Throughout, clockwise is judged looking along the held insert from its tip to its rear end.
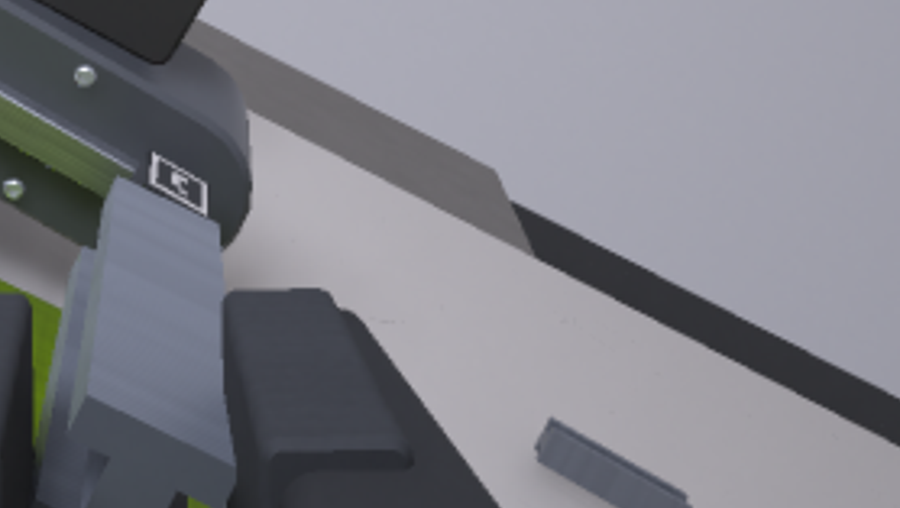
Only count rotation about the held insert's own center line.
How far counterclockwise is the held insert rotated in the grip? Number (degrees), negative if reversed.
26.4
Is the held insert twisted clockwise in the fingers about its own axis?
No
